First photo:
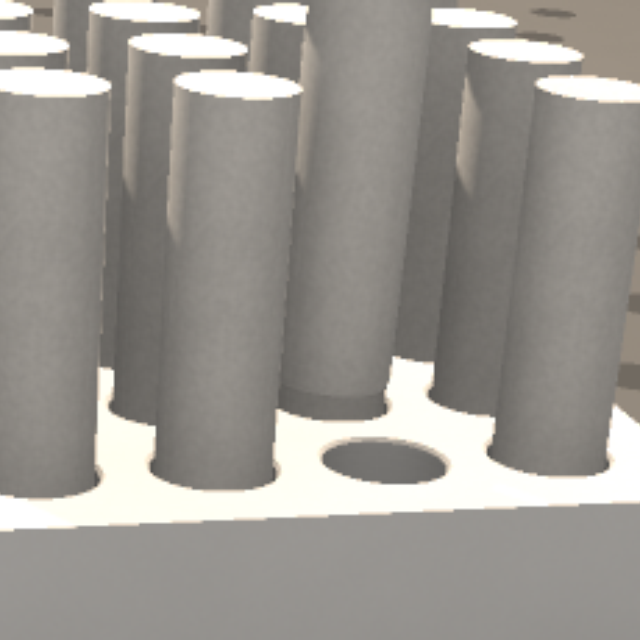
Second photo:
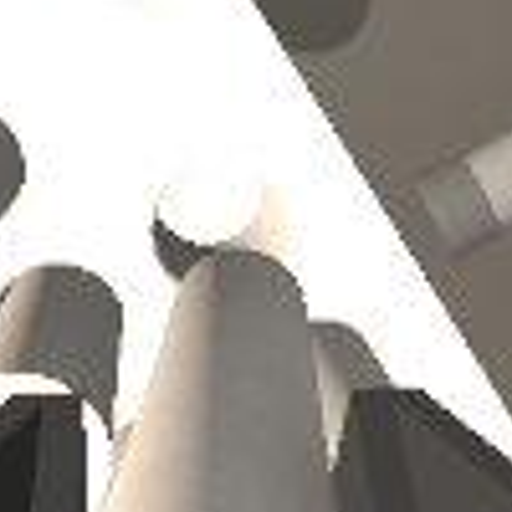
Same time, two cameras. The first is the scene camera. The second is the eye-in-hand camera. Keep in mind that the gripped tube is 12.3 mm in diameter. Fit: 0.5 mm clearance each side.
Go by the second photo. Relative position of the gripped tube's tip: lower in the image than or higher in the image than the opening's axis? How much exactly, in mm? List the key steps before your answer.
Tip at x=239, y=311, opening at x=222, y=231
Gap along the axis ≈ 7.9 mm
Pushed straight in, it lands at x=234, y=293
Its miss has a component of 62.7 px down in the image
Scale that way ≈ 9.93 px/mm
Offset = 62.7 / 9.93 = 6.3 mm
=> Lower, 6.3 mm
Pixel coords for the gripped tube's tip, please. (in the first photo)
x=330, y=382
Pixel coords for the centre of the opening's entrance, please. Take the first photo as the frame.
x=384, y=459
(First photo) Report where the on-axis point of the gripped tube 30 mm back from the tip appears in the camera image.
x=361, y=89
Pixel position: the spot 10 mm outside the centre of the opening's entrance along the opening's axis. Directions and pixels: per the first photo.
x=393, y=369
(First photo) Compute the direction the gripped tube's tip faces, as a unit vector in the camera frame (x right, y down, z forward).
[-0.09, 0.93, 0.36]
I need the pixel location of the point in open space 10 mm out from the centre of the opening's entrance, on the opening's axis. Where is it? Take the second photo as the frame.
x=228, y=249
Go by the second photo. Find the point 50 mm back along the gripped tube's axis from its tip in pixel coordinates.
x=223, y=505
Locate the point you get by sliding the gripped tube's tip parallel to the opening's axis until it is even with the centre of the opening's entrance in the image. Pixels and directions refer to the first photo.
x=323, y=454
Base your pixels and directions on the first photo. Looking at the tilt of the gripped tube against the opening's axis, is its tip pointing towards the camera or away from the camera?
Towards
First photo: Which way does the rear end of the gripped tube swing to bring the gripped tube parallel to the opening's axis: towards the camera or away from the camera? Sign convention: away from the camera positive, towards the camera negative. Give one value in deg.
-5
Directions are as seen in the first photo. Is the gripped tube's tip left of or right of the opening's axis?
Left
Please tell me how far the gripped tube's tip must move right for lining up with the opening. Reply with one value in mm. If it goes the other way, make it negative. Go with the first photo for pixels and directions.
6.4
